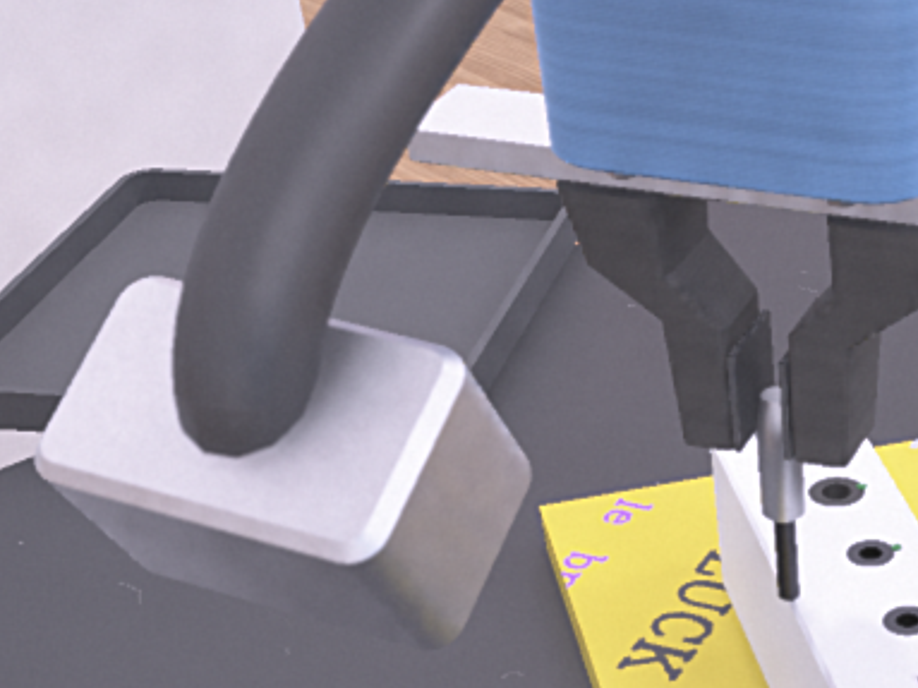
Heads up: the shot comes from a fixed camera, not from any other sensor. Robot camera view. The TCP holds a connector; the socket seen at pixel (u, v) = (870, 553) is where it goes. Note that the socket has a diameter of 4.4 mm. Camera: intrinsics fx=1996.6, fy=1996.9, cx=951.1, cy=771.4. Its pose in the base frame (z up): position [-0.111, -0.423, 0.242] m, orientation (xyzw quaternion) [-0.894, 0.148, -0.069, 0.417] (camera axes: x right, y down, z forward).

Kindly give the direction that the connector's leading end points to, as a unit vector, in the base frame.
[0.00, 0.00, -1.00]

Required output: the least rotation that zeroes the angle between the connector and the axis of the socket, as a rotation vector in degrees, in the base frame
[0, 0, 0]

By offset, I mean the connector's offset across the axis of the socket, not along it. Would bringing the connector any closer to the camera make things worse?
Yes

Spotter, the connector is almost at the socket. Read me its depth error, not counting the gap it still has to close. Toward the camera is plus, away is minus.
+12.9 mm

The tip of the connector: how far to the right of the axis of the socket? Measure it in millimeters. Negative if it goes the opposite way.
-14.8

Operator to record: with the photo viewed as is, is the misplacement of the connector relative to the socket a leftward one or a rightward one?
Leftward

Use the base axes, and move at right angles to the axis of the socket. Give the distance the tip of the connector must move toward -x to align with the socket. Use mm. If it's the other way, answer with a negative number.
-17.6
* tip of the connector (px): (789, 597)
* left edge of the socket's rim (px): (858, 553)
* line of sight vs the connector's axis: 55°
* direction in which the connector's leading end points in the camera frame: [0.00, 0.77, 0.64]

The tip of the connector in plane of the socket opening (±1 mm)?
yes
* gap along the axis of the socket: 0.2 mm
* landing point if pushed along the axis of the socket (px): (789, 597)
